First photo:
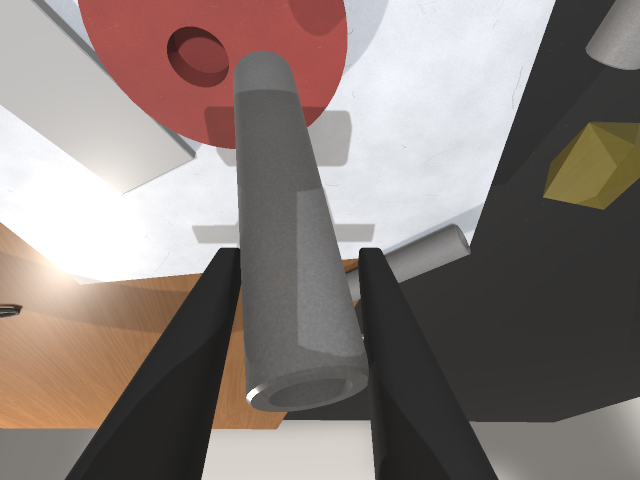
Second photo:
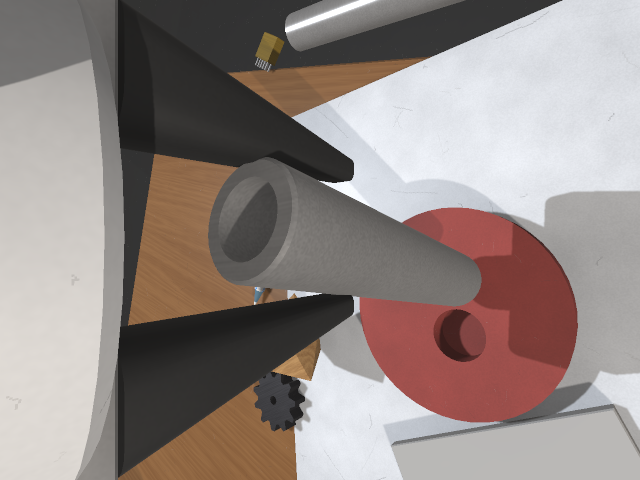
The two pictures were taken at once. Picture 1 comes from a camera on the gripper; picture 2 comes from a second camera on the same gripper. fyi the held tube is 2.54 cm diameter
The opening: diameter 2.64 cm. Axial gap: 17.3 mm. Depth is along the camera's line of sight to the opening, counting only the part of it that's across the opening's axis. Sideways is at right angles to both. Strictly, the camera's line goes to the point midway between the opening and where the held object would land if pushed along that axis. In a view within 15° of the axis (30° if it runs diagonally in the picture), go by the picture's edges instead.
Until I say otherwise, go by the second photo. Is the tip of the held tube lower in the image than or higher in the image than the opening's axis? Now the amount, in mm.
25.5 mm higher

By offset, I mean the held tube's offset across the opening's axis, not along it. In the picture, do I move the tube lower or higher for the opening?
Move it lower in the picture.

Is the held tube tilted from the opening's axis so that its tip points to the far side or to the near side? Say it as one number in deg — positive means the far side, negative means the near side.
+4

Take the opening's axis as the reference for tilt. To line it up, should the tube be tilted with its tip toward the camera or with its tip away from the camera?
Tilt it 4° with its tip toward the camera.

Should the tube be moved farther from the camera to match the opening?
Yes

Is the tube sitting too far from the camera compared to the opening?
No

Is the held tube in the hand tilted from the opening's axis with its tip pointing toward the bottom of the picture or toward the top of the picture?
down
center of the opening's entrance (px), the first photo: [198, 58]
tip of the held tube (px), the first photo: [264, 82]
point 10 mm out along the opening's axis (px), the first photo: [194, 69]
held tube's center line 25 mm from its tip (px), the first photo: [269, 114]
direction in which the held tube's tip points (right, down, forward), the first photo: [-0.18, -0.77, 0.61]
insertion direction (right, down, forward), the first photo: [-0.04, -0.78, 0.62]
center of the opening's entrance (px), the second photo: [458, 335]
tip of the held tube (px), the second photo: [452, 279]
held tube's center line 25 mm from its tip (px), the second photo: [433, 273]
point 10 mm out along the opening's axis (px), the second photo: [452, 339]
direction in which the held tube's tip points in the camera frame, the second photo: [0.60, 0.18, 0.78]
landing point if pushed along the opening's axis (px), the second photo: [463, 277]
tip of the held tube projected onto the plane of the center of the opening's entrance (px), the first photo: [266, 62]
